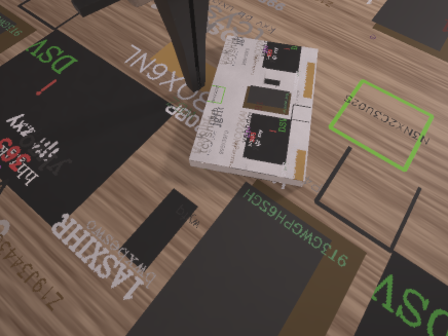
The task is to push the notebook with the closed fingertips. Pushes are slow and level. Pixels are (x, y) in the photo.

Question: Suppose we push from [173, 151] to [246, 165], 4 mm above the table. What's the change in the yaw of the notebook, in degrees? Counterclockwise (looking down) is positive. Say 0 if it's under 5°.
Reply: 26
